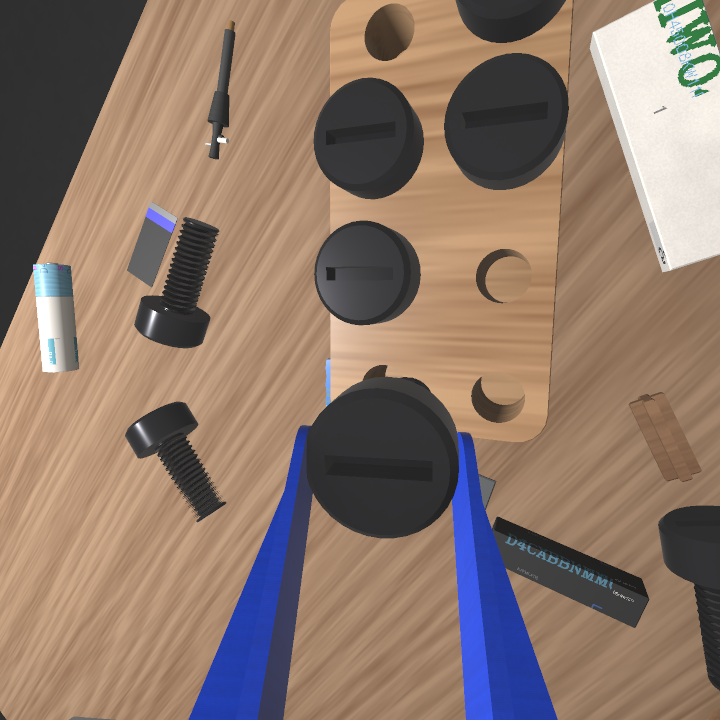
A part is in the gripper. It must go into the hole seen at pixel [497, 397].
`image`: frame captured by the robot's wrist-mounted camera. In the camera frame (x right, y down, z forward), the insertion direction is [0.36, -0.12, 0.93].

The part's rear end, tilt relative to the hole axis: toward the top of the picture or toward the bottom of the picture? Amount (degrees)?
down, 1°
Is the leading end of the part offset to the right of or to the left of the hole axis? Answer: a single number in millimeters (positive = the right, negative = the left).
-30.3
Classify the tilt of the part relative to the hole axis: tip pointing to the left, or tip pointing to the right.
left
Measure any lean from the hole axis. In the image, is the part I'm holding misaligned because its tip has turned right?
No
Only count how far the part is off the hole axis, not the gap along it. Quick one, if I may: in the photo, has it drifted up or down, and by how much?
Up, 1.0 mm
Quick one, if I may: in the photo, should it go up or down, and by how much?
Down, 1.0 mm
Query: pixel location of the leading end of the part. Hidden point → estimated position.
[408, 402]
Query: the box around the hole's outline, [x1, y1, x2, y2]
[471, 371, 525, 422]
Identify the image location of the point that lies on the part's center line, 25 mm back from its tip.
[399, 420]
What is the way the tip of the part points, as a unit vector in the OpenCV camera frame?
[0.21, -0.15, 0.97]
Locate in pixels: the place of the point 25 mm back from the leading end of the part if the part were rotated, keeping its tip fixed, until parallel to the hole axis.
[388, 417]
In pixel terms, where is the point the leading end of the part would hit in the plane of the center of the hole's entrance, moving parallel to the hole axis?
[423, 389]
